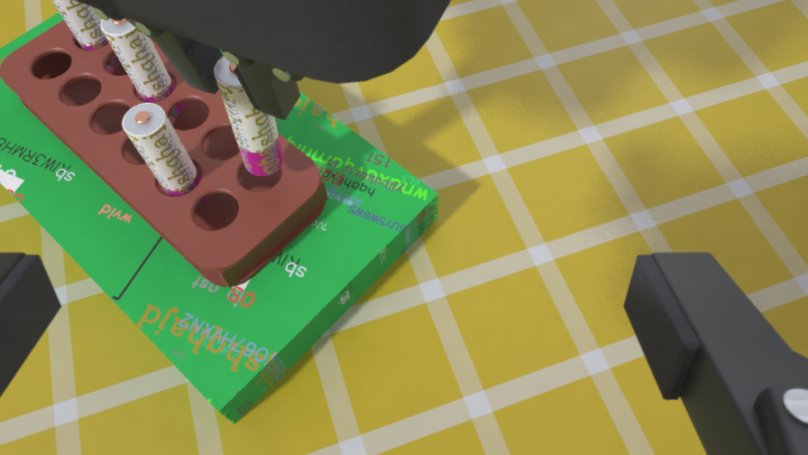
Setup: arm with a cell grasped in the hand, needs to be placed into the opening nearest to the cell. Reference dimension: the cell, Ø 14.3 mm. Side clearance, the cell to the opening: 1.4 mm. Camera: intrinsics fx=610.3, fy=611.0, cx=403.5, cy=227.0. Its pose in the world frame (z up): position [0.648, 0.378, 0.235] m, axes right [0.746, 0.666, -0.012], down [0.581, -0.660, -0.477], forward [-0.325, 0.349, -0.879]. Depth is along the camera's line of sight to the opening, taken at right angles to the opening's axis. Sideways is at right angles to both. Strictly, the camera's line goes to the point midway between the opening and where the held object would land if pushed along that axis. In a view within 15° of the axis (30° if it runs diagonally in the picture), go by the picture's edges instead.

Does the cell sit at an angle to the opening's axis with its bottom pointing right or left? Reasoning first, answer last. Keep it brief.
Bottom at [263, 160]
30 mm back along its center line: [249, 110]
If it were straight, that would be at [244, 107]
The difference has a component of 4.4 px right
At about 3.12 px/mm, that's 4.4 / 3.12 = 1.4 mm
Its tail end leans asin(1.4 / 30) = 3° that way, so its bottom points left
Answer: left
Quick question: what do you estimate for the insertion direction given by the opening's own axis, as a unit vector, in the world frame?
[0.00, 0.00, -1.00]
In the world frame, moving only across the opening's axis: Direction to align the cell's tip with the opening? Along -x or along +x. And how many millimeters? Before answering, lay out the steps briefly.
Move right ≈ -3.0 mm, along [0.42, 0.91, 0.00]
Move to the far side ≈ 3.6 mm, along [-0.91, 0.42, 0.00]
x: -3.0 × 0.42 + 3.6 × -0.91 = -4.5 mm
Answer: 4.5 mm -x
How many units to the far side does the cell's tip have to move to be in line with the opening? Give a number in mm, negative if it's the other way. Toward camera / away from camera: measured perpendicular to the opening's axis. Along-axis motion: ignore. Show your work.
Bottom at [263, 160], opening at [259, 172]
Gap along the axis ≈ 11.0 mm
Pushed straight in, it lands at [269, 176]
Its miss has a component of 7.6 px to the near side
Scale that way ≈ 2.13 px/mm
Offset = 7.6 / 2.13 = 3.6 mm
Answer: 3.6
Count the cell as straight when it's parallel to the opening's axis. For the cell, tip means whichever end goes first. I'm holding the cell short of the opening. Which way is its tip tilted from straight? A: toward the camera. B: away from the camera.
B
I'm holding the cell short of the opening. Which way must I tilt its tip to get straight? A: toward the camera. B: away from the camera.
A
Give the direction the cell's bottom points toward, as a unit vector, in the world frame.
[-0.08, -0.02, -1.00]
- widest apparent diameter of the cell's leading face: 39 px
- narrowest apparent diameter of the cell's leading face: 32 px
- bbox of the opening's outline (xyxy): [237, 154, 281, 190]
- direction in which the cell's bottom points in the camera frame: [-0.06, 0.44, 0.90]
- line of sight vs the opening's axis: 36°
